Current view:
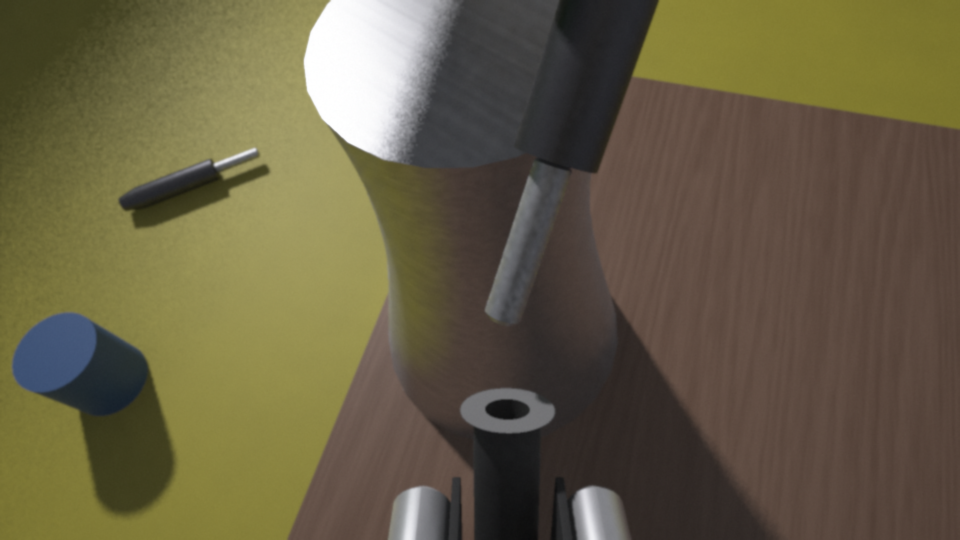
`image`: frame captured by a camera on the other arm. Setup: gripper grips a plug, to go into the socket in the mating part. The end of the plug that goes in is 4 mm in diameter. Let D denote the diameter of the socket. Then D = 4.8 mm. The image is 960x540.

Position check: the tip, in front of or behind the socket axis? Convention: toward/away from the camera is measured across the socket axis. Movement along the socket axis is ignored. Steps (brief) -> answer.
Tip at (501, 320), socket at (507, 409)
Gap along the axis ≈ 8.6 mm
Pushed straight in, it lands at (500, 393)
Its miss has a component of 16.3 px away from the viewer
Scale that way ≈ 4.21 px/mm
Offset = 16.3 / 4.21 = 3.9 mm
Final answer: Behind

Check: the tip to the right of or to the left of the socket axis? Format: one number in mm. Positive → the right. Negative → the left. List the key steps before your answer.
Tip at (501, 320), socket at (507, 409)
Gap along the axis ≈ 8.6 mm
Pushed straight in, it lands at (500, 393)
Its miss has a component of 6.9 px to the left
Scale that way ≈ 9.22 px/mm
Offset = 6.9 / 9.22 = 0.7 mm
Final answer: -0.7

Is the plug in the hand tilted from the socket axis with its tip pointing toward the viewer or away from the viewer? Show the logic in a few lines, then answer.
If it were straight, the plug would be seen about 71° from end-on
It's seen about 70° from end-on
Its tail end leans 71 - 70 = 1° toward the viewer, so its tip points away from the viewer
Final answer: Away

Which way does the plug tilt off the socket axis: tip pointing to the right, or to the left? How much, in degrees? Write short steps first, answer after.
Tip at (501, 320)
30 mm back along its center line: (596, 37)
If it were straight, that would be at (503, 23)
The difference has a component of 92.8 px to the right
At about 10.51 px/mm, that's 92.8 / 10.51 = 8.8 mm
Its tail end leans asin(8.8 / 30) = 17° that way, so its tip points to the left
Final answer: 17° left

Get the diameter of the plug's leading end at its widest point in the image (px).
26

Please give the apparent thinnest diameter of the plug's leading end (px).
9

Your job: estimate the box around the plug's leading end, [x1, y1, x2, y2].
[488, 314, 513, 326]

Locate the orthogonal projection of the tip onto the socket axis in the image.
(508, 332)

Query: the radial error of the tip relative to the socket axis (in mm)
3.9
